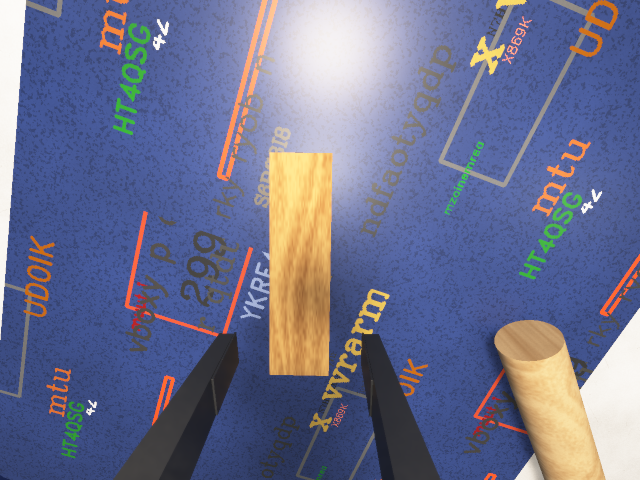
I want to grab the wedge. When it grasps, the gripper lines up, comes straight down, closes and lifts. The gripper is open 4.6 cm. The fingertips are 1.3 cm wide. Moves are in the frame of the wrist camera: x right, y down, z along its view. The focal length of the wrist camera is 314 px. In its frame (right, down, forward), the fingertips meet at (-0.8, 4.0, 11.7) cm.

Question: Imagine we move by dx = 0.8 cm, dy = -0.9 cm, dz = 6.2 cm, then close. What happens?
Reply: A finger hits the wedge on the way in.

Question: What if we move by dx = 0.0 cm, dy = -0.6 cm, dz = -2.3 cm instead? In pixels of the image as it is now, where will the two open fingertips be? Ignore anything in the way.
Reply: (217, 355) and (371, 355)

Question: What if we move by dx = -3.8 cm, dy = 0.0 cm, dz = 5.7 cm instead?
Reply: (196, 312) and (279, 312)

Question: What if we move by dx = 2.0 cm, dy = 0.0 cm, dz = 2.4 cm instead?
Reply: (295, 328) and (397, 329)

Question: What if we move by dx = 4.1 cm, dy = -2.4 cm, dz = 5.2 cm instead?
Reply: (339, 270) and (425, 270)

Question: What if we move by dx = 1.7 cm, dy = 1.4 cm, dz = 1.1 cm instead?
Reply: (286, 372) and (399, 373)

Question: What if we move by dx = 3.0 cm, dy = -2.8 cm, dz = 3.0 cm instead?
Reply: (319, 266) and (418, 266)

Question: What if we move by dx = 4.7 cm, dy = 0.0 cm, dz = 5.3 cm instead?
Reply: (350, 314) and (435, 314)
